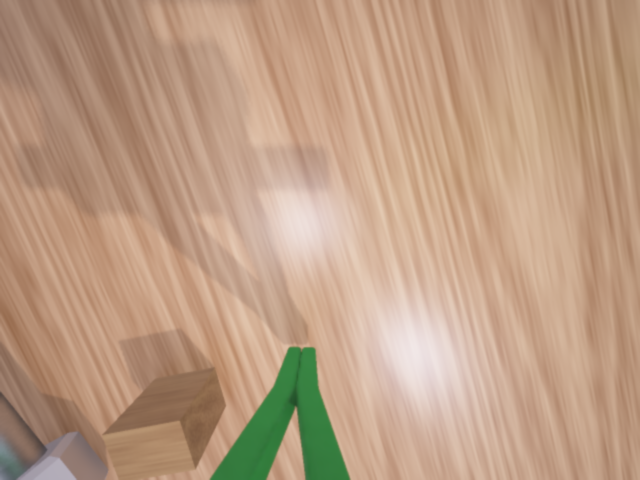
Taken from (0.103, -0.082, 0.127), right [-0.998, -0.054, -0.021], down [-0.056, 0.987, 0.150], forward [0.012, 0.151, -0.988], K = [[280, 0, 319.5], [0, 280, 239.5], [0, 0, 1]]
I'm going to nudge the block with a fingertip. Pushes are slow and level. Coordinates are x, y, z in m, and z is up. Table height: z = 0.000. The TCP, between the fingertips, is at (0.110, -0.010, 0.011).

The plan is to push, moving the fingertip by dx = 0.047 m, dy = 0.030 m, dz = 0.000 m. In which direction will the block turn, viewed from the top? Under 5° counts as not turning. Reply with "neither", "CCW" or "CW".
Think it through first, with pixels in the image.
The push goes from (301, 358) to (199, 411).
In the image, it goes mostly left.
The center of mass is at (172, 418). Projected to the push's height, it's at (180, 407).
The push's line passes below the center of mass.
Pushing left, below the center of mass, turns it clockwise.
Answer: CW

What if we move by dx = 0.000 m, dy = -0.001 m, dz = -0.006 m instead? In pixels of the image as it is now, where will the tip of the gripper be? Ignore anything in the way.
(302, 349)

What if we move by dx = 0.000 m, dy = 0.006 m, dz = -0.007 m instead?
(302, 360)

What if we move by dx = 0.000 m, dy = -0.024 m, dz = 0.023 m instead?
(299, 332)

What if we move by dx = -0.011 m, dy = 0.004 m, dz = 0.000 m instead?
(326, 369)
